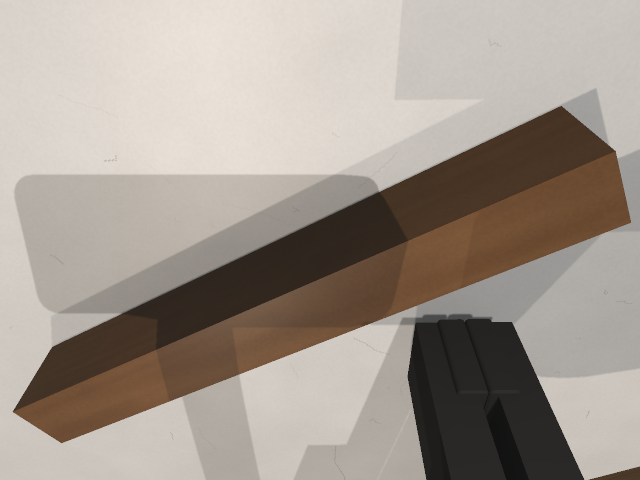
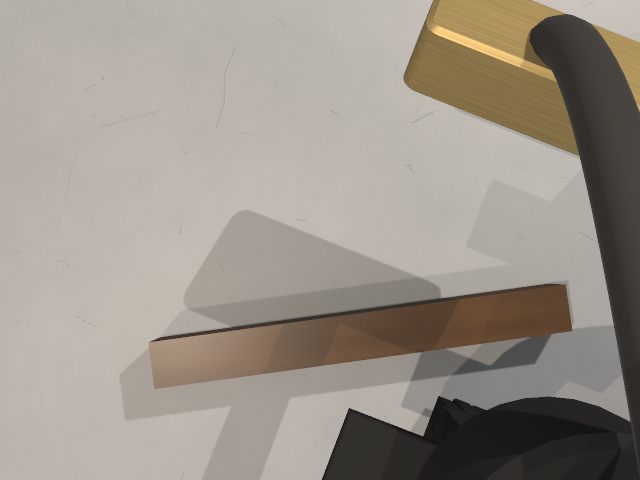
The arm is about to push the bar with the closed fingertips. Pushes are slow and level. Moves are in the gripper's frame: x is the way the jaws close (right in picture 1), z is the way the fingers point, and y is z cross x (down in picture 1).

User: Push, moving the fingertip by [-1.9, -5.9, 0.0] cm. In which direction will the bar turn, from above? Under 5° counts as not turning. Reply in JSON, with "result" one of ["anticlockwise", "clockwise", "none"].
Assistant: {"result": "anticlockwise"}

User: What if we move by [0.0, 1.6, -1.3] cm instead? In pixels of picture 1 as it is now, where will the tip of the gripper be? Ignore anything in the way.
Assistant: [458, 423]
